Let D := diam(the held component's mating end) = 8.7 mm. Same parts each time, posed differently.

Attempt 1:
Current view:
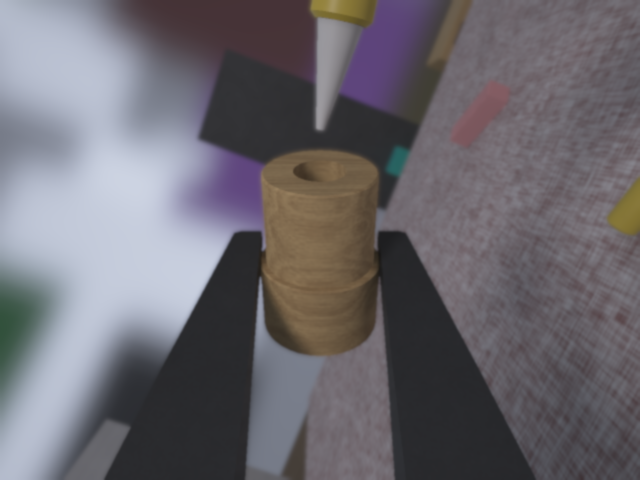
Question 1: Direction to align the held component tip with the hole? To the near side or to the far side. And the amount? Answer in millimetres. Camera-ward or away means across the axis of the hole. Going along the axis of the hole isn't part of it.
1.6 mm to the near side
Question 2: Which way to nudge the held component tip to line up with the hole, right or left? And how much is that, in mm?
0.0 mm
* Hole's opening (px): (319, 170)
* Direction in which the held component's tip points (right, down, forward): [-0.19, 0.92, 0.34]
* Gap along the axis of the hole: 8.1 mm

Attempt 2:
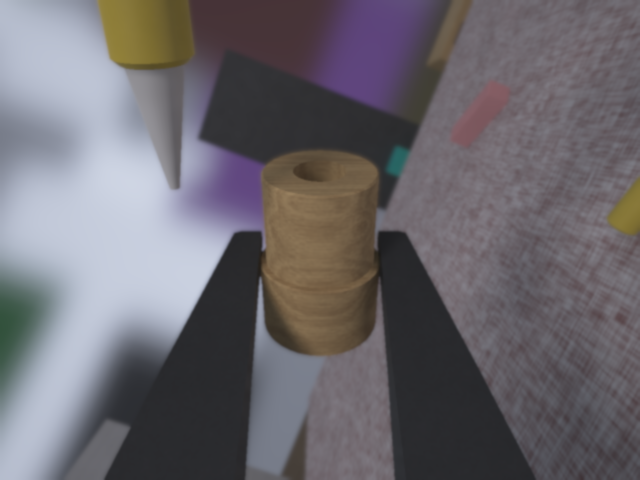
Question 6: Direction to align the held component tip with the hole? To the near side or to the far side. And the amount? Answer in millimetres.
16.2 mm to the far side
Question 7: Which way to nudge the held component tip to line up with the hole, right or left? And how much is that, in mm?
26.5 mm right
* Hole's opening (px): (319, 170)
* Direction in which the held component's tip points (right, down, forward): [0.00, 0.86, 0.51]
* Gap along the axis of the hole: 5.3 mm

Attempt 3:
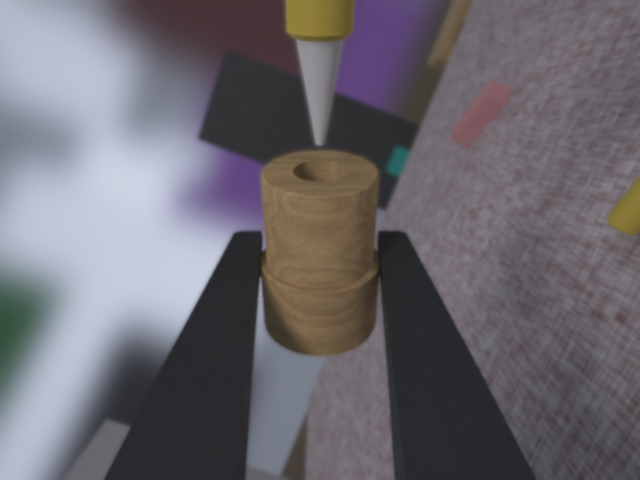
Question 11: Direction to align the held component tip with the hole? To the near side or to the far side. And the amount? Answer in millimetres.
0.0 mm
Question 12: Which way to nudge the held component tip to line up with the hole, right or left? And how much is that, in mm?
0.0 mm
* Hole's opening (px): (319, 170)
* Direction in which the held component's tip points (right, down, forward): [0.00, 0.86, 0.51]
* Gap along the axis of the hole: 5.7 mm

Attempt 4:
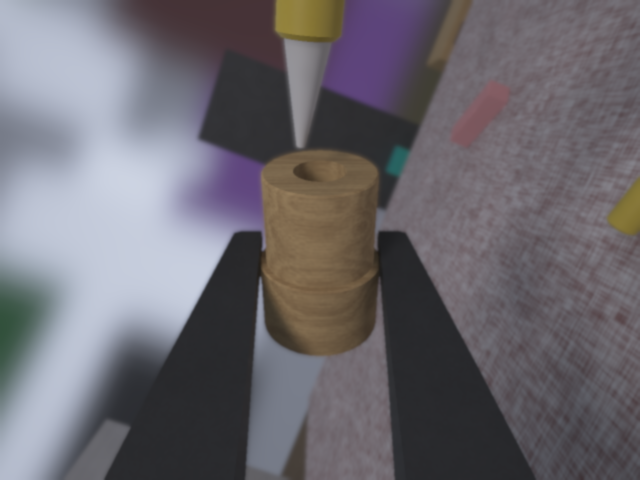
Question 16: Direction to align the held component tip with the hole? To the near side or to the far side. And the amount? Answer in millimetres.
1.1 mm to the far side
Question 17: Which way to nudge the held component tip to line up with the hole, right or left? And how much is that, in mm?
3.8 mm right
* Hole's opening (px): (319, 170)
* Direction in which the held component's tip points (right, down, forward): [-0.08, 0.88, 0.46]
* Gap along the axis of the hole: 5.6 mm

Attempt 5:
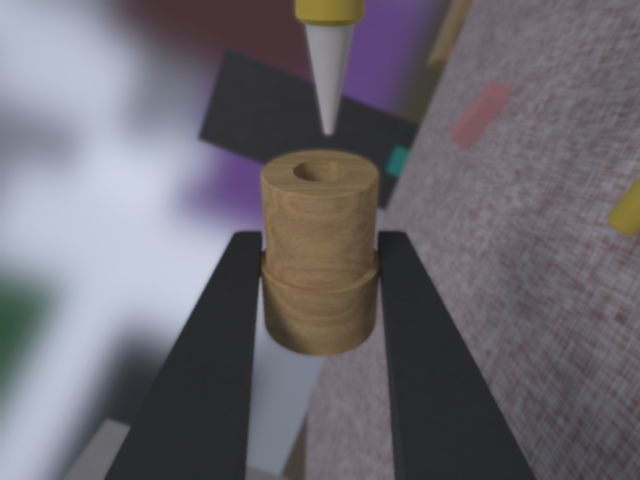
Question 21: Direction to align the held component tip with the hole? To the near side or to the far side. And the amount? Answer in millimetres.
0.8 mm to the far side
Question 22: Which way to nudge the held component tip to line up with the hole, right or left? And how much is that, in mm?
1.7 mm left
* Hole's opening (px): (319, 170)
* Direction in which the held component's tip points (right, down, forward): [0.00, 0.86, 0.51]
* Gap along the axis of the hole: 8.3 mm
